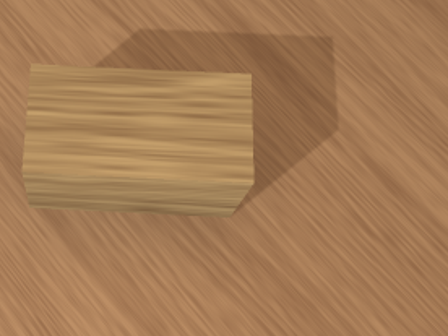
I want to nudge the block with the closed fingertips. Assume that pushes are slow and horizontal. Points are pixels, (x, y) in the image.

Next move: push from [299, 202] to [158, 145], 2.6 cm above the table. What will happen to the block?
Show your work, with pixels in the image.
In the image, it goes mostly left.
The center of mass is at [134, 144]. Projected to the push's height, it's at [136, 136].
The push's line passes through the center of mass.
Pushing left, through the center of mass, slides it with almost no turn.
Answer: It slides along with almost no turn.
